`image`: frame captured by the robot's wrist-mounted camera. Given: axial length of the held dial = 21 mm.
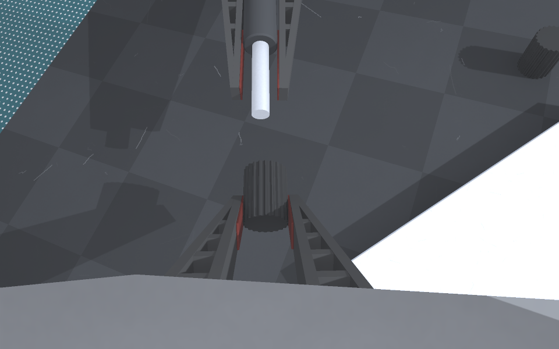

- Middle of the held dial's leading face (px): (265, 171)
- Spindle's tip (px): (260, 114)
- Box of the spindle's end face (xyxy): [251, 109, 269, 119]
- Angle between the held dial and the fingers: 47°
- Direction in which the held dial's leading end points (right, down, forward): [-0.02, -0.87, 0.49]
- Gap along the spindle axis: 20 mm
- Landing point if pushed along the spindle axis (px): (265, 123)
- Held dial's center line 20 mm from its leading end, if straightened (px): (265, 224)
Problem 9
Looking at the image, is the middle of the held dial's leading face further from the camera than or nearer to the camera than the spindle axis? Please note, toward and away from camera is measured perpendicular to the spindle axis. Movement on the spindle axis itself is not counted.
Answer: Further
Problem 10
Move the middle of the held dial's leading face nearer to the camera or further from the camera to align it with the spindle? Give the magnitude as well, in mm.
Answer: Nearer, 6 mm
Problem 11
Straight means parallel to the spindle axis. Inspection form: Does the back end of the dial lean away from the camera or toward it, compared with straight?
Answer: The back end leans 6° toward the camera.
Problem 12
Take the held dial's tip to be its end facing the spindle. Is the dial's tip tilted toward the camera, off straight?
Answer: No.
